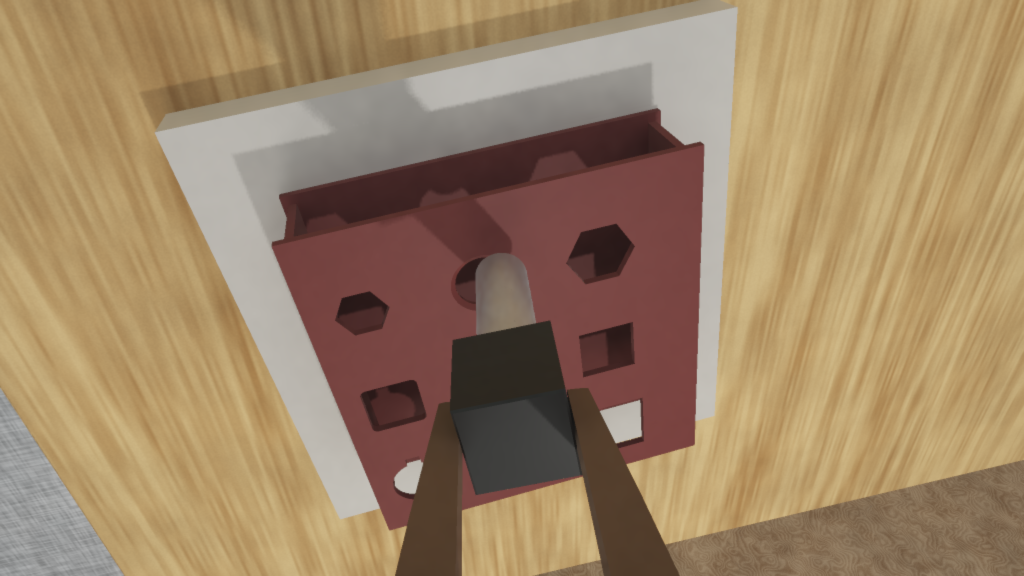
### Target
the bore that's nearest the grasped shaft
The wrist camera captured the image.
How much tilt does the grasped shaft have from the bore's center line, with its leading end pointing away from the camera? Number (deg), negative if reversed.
9

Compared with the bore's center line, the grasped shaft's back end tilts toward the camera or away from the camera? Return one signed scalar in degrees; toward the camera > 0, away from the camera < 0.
9

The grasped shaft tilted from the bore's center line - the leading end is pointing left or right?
Right

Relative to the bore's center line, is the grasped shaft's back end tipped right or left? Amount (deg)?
Left, 7°

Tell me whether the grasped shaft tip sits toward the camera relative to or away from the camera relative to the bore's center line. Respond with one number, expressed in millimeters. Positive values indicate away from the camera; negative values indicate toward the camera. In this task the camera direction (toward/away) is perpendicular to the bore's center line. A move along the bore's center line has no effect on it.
-6.9
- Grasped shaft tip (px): (501, 276)
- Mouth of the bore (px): (483, 283)
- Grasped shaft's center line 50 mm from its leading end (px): (510, 366)

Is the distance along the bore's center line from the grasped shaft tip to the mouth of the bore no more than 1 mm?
No
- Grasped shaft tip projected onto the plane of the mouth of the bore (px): (495, 260)
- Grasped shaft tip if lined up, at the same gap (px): (489, 299)
